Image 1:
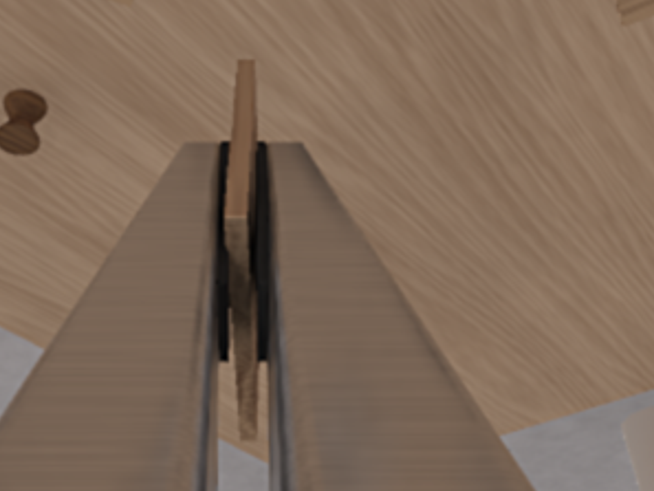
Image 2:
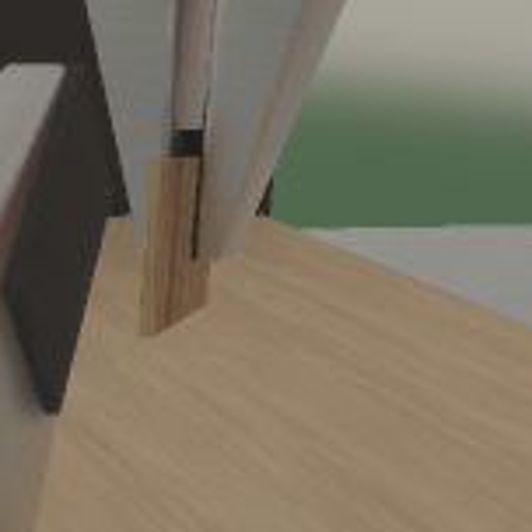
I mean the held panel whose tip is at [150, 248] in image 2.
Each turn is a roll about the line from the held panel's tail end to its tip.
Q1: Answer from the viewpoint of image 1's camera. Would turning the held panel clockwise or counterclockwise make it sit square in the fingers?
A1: Counterclockwise

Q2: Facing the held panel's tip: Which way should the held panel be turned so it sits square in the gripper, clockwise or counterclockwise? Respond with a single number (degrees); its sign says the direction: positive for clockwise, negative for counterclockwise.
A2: +2
